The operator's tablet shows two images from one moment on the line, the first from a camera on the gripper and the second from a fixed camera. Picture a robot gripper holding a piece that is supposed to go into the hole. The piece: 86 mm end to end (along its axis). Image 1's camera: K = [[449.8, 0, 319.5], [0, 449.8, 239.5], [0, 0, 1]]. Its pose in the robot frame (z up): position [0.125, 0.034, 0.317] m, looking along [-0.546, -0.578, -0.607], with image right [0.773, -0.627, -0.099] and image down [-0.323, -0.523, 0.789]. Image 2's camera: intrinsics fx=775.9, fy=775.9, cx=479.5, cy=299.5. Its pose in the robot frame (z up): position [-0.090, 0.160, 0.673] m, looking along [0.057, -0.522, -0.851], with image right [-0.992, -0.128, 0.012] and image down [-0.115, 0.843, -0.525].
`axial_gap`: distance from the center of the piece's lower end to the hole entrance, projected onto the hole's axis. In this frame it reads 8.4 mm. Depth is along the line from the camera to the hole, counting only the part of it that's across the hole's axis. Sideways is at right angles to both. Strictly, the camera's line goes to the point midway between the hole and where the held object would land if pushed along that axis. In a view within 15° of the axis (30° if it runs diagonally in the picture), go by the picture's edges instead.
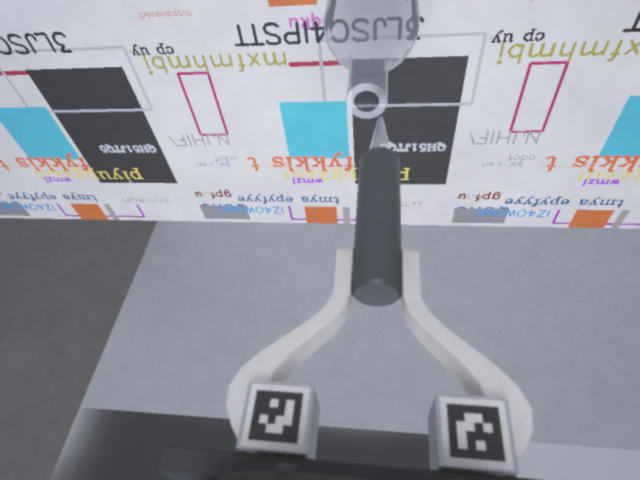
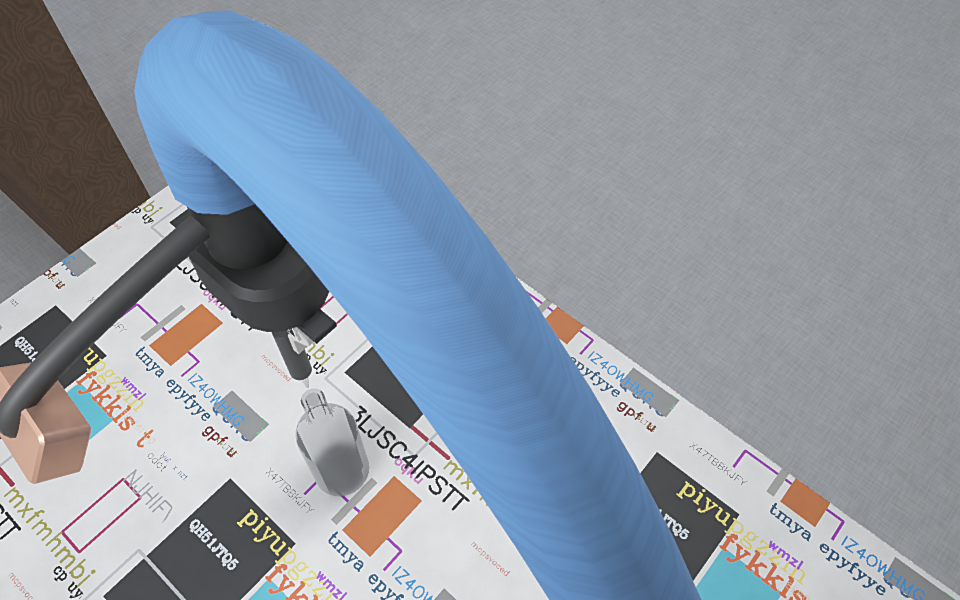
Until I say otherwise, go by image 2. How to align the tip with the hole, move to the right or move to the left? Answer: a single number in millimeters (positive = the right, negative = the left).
0
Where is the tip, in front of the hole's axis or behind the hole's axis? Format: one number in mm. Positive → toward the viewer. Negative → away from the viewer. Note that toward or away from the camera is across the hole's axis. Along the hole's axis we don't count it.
-7
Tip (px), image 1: (380, 118)
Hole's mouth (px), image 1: (366, 101)
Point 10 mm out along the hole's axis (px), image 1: (365, 116)
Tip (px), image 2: (307, 387)
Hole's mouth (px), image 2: (312, 399)
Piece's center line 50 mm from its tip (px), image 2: (294, 355)
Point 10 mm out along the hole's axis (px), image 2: (310, 393)
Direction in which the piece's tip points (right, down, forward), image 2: [-0.01, 0.53, 0.85]
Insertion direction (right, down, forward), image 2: [-0.01, 0.52, 0.85]
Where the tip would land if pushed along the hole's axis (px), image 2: (309, 392)
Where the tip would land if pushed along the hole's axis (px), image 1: (380, 106)
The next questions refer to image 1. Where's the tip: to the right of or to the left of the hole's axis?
Right
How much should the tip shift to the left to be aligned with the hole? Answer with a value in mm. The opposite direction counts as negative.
6
